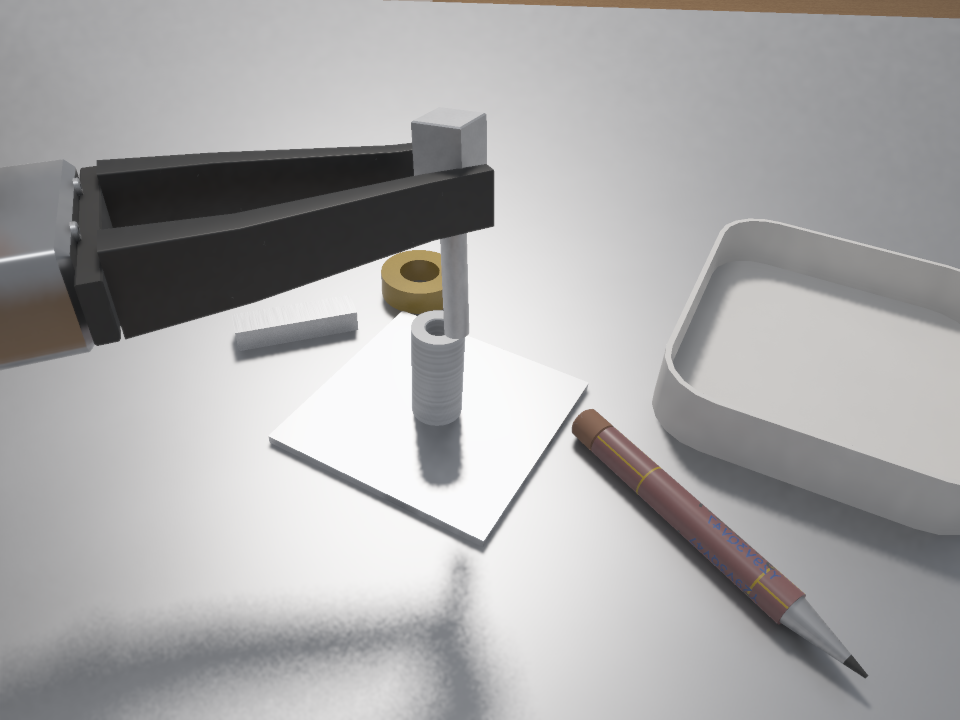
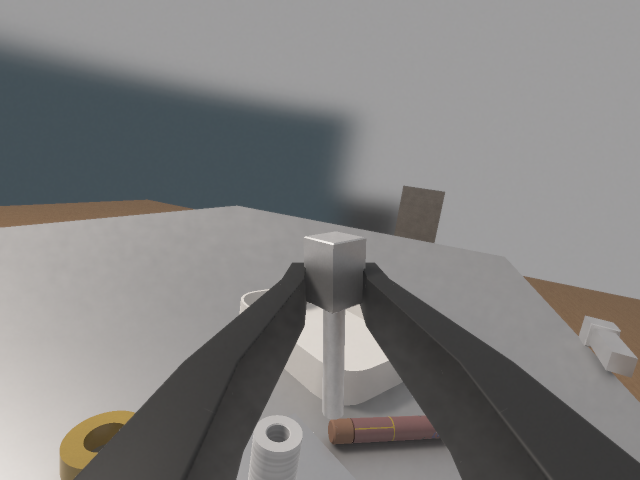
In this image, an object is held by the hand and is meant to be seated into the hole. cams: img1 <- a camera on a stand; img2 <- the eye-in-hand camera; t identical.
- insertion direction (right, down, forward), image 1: [-0.05, 0.76, 0.65]
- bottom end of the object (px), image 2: (333, 412)
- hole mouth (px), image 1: (438, 327)
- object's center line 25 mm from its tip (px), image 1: (454, 269)

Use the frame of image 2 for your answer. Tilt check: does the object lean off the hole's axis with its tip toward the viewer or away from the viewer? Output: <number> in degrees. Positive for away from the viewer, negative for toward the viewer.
1
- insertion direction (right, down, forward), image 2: [-0.14, 0.97, 0.20]

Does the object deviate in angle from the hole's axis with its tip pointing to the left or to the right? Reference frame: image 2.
right

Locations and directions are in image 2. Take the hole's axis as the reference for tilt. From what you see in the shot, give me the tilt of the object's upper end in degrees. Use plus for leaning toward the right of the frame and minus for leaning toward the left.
-8°
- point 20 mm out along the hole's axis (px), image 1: (439, 285)
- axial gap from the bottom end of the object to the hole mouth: 14.4 mm
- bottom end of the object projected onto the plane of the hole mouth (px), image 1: (455, 362)

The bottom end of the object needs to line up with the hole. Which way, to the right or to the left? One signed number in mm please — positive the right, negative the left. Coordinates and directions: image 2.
-22.2

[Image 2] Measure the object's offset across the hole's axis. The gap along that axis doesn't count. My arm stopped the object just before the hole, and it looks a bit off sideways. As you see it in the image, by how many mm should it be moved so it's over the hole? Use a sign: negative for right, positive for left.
+22.2 mm
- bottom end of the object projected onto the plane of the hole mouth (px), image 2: (328, 441)
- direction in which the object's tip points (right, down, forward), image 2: [0.00, 0.98, 0.21]
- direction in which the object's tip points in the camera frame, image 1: [0.02, 0.84, 0.55]
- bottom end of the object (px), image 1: (456, 332)
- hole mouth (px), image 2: (278, 432)
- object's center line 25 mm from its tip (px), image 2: (333, 359)
